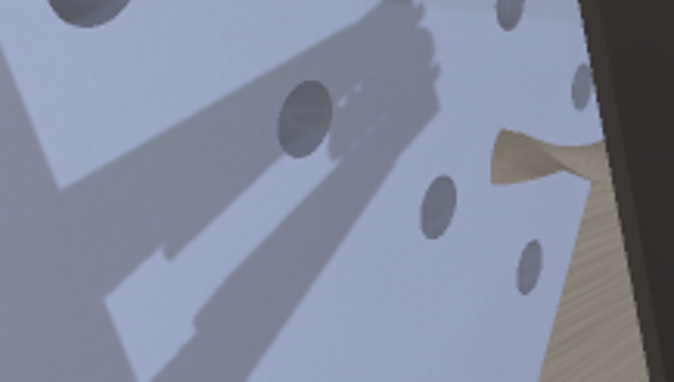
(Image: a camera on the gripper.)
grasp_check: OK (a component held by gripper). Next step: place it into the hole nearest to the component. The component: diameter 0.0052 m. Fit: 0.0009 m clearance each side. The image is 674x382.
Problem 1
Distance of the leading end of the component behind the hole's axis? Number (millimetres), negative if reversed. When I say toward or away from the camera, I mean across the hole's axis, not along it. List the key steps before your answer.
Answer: Leading end at [497, 157], hole at [306, 118]
Gap along the axis ≈ 16.7 mm
Pushed straight in, it lands at [320, 154]
Its miss has a component of 21.3 px away from the viewer
Scale that way ≈ 7.27 px/mm
Offset = 21.3 / 7.27 = 2.9 mm
Answer: 2.9
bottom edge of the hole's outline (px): [298, 158]
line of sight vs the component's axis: 65°
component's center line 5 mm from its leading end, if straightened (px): [550, 157]
